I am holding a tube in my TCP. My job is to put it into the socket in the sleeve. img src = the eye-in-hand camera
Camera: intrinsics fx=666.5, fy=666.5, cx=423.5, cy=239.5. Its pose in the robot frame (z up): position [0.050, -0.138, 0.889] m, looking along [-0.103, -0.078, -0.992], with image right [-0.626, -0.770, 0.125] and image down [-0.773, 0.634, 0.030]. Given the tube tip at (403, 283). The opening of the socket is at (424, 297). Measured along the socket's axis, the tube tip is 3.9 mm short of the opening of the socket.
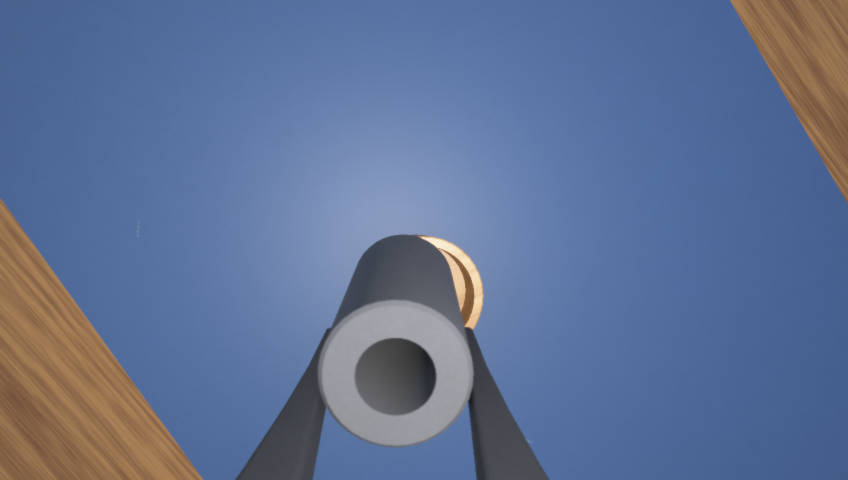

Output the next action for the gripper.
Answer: Tilt the tube's tail end 6° to the right and 8° toward the top of the picture, pivoting on its tip. Shift the tube 6.7 mm to the right and 4.6 mm toward the bottom of the picture. Then push it straight in.

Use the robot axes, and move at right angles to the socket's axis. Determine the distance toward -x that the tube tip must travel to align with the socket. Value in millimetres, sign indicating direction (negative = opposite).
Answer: +7.8

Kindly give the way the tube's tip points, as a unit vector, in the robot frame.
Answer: [0.04, -0.18, -0.98]

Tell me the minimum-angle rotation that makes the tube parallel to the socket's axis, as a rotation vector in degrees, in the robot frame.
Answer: [10, 2, 0]

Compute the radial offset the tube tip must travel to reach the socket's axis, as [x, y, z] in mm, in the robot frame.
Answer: [-7.8, -2.3, 0.0]

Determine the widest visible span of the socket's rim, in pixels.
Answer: 103 px

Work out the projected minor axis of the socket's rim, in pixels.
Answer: 100 px

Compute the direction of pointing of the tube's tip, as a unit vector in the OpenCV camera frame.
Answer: [-0.01, -0.18, 0.98]

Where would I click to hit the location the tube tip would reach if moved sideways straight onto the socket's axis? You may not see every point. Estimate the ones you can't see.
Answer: (425, 298)

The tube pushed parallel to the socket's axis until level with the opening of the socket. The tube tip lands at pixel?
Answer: (401, 282)

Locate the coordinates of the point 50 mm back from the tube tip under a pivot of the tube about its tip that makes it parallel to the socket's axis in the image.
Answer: (424, 304)

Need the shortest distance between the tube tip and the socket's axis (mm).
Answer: 8.1 mm
